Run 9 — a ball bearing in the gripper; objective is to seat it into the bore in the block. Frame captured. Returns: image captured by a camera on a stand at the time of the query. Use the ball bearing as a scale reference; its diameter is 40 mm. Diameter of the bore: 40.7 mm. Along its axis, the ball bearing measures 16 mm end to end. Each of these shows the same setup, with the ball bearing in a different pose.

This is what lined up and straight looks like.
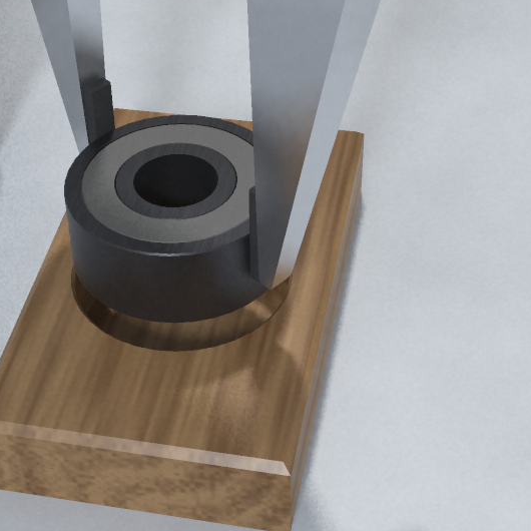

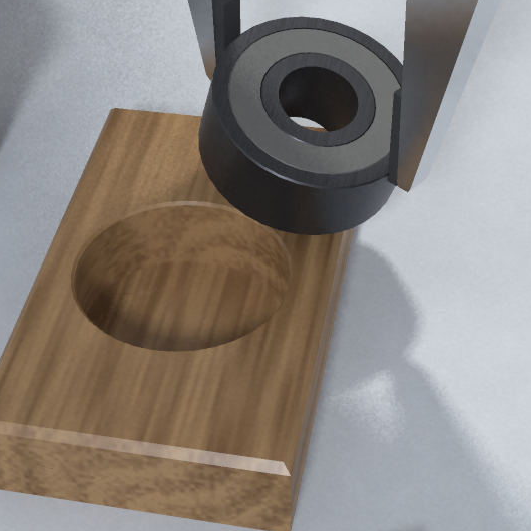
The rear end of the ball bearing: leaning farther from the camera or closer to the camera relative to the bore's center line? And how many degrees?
17° closer
